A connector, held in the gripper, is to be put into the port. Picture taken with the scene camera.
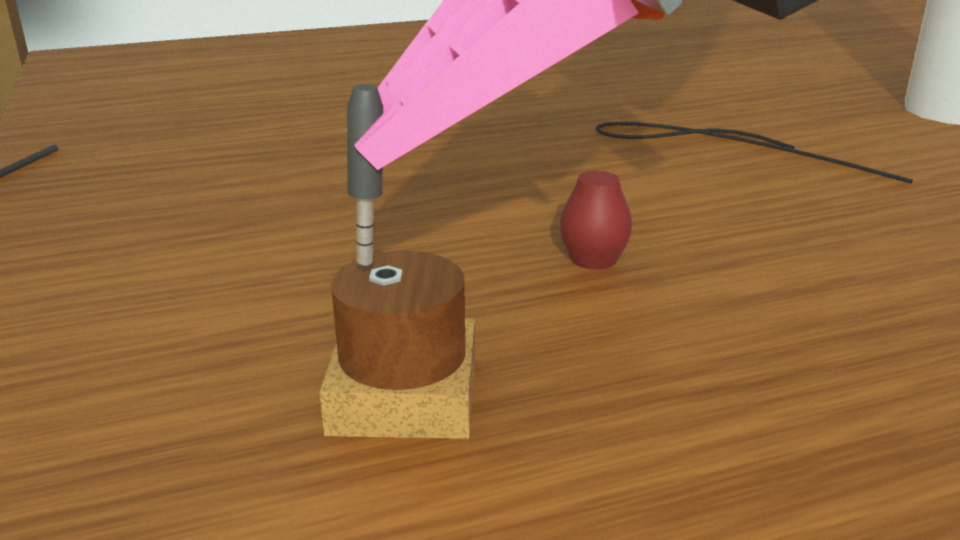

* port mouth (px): (385, 273)
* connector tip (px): (364, 263)
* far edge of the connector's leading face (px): (364, 260)
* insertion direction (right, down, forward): [0.01, 0.89, 0.46]
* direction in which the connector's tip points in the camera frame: [-0.07, 0.88, 0.47]
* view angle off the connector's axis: 62 deg
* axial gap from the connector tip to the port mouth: 6.5 mm
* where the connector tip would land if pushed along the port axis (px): (365, 277)

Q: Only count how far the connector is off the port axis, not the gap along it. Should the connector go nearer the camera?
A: No

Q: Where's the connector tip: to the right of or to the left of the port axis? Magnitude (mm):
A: left, 8.0 mm

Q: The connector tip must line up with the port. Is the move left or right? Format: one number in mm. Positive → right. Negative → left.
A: 8.0

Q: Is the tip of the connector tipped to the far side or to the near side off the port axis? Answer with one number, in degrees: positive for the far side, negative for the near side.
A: 1
